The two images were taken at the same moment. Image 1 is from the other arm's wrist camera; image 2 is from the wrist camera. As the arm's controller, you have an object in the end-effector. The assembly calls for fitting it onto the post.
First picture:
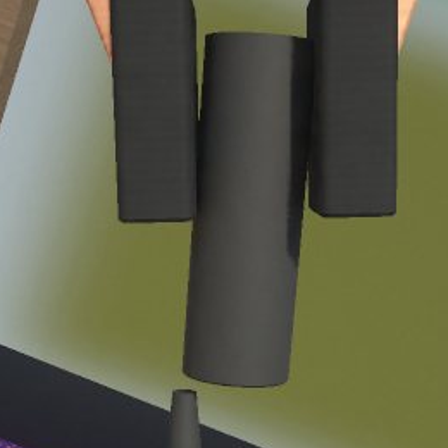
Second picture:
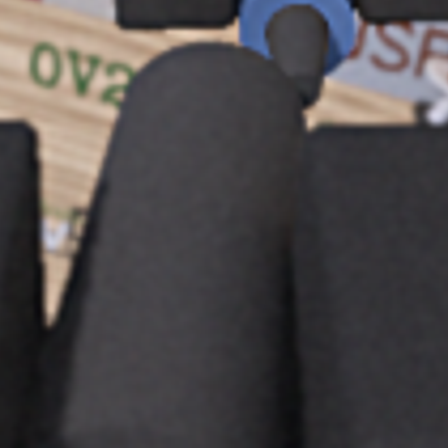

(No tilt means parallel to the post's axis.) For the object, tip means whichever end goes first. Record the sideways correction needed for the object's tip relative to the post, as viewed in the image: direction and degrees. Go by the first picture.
Right, 3°

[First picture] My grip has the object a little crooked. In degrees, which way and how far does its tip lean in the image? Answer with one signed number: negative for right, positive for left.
3°
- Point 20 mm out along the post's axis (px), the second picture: (310, 232)
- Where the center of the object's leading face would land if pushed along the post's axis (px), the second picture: (212, 113)
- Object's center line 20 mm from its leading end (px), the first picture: (246, 227)
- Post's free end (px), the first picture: (184, 391)
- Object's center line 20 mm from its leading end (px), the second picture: (185, 269)
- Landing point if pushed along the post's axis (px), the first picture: (234, 389)
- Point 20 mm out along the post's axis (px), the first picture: (186, 241)
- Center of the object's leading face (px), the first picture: (235, 376)
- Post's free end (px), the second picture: (301, 92)
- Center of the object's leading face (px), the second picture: (211, 124)

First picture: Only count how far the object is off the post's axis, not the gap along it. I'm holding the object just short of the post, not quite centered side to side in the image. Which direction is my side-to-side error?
Rightward.

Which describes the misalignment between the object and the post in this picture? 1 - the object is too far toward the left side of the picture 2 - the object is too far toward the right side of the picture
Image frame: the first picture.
2

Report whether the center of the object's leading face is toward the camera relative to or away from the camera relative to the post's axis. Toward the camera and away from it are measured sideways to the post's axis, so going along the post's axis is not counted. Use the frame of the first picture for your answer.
Away

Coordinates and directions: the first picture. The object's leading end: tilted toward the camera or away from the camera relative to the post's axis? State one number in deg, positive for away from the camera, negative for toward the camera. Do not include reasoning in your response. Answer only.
0
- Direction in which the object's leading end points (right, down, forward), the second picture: [0.19, -0.55, 0.81]
